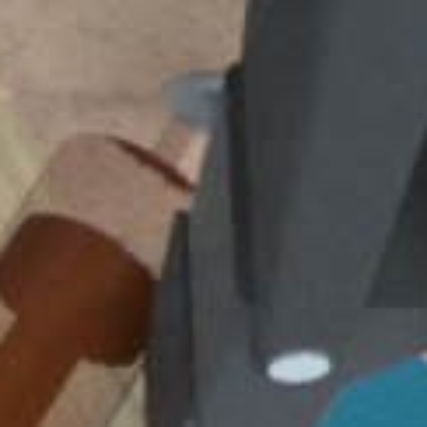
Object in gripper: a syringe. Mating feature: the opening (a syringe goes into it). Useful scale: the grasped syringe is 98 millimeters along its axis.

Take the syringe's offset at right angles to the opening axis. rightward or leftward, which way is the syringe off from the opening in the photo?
leftward
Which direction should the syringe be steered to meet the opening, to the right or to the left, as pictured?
It should be steered to the right.
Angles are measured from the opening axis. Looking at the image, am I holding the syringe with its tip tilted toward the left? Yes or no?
No
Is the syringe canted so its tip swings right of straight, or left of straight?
Right
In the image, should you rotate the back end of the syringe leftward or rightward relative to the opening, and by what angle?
Rightward, 18°
